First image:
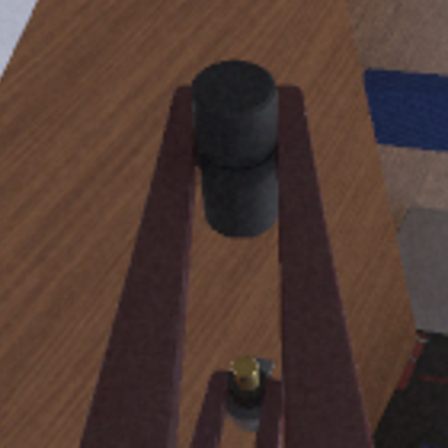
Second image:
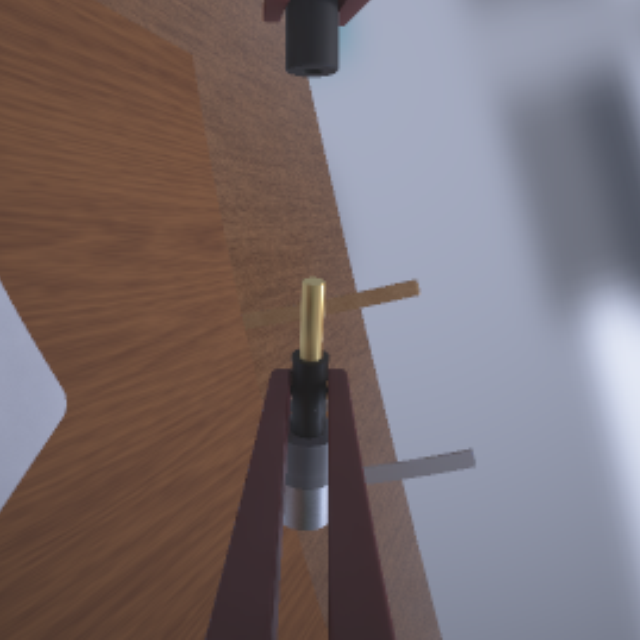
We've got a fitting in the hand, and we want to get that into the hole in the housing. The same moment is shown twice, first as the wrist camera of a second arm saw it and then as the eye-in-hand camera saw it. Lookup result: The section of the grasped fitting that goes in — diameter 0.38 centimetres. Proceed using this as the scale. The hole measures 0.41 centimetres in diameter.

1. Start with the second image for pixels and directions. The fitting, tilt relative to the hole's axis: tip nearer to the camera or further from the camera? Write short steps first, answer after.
If it were straight, the fitting would be seen about 96° from end-on
It's seen about 110° from end-on
Its back end leans 110 - 96 = 14° further from the camera, so its tip points nearer to the camera
So: nearer
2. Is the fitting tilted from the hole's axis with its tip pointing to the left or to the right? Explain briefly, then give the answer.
Tip at (313, 281)
30 mm back along its center line: (307, 436)
If it were straight, that would be at (317, 456)
The difference has a component of 9.6 px to the left
At about 5.96 px/mm, that's 9.6 / 5.96 = 1.6 mm
Its back end leans asin(1.6 / 30) = 3° that way, so its tip points to the right
So: right
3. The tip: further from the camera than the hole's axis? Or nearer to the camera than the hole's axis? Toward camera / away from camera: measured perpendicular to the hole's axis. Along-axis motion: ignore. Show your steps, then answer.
The second image: tip at (313, 281), hole at (312, 71)
The first image: tip at (244, 366), hole at (241, 212)
Let g be the gap along the axis, d the offset away from the second image's camera, and s the offset to the right in the second image
s ≈ 0.0 mm
In the second image it looks 33.1 mm out along the axis: 0.97 g + 0.24 d = 33.1
In the first image it looks 25.7 mm out along the axis: 0.6 g - 0.77 d + 0.2 s = 25.7
Solving: g = 35.5 mm, d = -5.7 mm
So: nearer
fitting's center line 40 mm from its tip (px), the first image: (251, 403)
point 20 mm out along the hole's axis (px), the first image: (247, 289)
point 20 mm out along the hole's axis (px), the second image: (312, 187)
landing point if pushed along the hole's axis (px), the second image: (312, 63)
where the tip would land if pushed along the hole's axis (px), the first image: (233, 245)
